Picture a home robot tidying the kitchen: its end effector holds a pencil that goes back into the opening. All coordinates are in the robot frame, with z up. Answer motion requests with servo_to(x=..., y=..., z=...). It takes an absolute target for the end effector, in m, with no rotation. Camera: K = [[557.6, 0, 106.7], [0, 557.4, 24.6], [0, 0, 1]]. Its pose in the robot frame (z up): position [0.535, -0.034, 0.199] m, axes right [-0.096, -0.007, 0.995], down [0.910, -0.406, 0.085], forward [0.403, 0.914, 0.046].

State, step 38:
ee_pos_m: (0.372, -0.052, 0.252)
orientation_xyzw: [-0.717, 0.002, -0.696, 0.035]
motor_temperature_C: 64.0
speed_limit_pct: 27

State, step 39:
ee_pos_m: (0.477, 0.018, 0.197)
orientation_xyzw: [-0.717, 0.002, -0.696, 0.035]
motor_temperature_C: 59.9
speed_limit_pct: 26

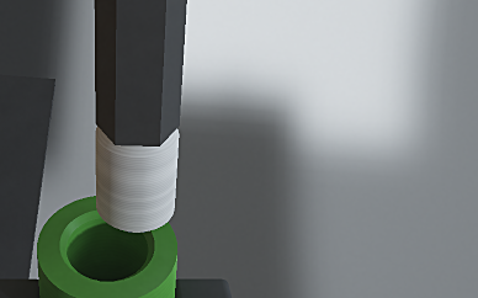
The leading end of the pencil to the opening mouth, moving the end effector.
servo_to(x=0.480, y=0.016, z=0.194)
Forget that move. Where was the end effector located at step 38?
(0.372, -0.052, 0.252)
